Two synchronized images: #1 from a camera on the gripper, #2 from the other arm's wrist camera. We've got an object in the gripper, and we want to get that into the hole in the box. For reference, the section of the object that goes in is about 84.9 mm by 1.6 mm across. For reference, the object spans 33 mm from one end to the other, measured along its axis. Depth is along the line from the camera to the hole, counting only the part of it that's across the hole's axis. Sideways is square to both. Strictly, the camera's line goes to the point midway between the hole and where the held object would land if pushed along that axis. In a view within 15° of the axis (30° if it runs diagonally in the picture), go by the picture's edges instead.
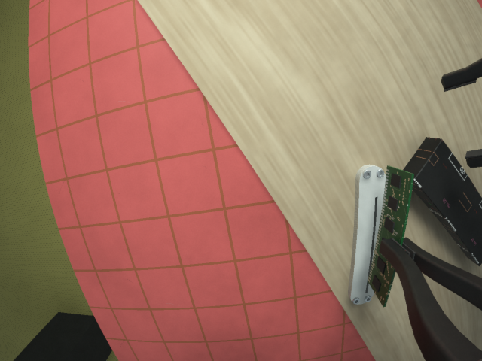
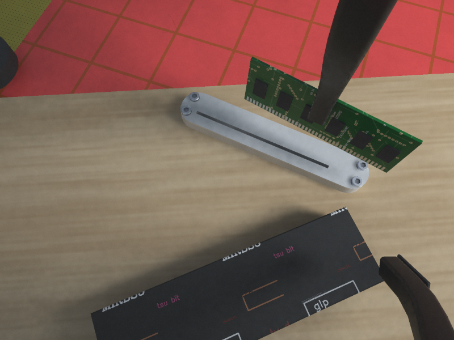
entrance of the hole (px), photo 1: x=372, y=249
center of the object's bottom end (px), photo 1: x=379, y=227
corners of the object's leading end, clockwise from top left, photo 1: x=386, y=168, x=388, y=168, x=369, y=278, x=368, y=278
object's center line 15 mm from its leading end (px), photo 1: x=388, y=235
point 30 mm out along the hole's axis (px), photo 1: x=388, y=267
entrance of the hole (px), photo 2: x=260, y=138
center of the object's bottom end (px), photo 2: x=313, y=133
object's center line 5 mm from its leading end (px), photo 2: x=315, y=129
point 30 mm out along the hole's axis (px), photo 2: x=266, y=112
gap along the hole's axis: 19.2 mm
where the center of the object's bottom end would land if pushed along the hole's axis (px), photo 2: x=305, y=148
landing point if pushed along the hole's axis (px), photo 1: x=368, y=218
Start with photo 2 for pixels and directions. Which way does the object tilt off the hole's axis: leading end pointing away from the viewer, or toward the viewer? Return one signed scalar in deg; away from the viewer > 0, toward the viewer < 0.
-2
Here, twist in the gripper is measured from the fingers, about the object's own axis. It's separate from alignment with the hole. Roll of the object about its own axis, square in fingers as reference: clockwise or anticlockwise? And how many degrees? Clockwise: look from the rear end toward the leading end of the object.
clockwise, 1 degree
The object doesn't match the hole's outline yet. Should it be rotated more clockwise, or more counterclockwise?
It should be rotated more counterclockwise.
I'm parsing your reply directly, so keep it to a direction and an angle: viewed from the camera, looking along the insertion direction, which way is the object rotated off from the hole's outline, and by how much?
clockwise 6°
